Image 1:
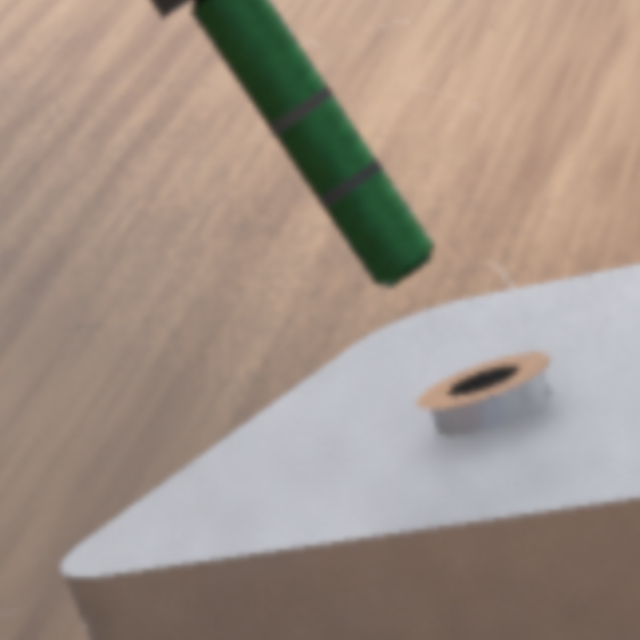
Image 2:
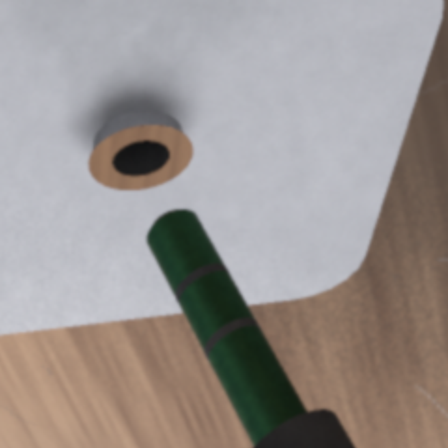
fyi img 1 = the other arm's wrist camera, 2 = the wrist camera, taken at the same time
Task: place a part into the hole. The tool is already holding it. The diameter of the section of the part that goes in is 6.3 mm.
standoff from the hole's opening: 1.2 cm
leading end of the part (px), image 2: (168, 223)
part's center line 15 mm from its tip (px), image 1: (313, 129)
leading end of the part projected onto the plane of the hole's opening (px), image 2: (155, 141)
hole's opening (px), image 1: (483, 380)
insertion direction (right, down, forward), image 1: [0.32, 0.88, 0.34]
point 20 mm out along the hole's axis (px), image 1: (410, 170)
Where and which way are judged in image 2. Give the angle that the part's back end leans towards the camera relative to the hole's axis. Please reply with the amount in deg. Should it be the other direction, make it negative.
1
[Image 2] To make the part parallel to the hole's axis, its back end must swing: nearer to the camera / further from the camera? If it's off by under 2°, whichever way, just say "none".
none
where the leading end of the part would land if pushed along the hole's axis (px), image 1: (454, 396)
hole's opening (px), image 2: (141, 158)
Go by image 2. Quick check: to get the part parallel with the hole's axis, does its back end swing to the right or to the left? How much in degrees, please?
left, 16°
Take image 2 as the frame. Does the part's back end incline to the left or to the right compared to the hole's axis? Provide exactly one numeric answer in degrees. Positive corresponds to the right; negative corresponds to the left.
16
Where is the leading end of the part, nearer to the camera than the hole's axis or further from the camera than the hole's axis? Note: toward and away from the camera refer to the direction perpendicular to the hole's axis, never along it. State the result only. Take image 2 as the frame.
nearer
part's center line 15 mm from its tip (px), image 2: (225, 327)
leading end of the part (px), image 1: (410, 273)
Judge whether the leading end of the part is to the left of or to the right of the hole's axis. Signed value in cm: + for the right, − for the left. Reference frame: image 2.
0.2
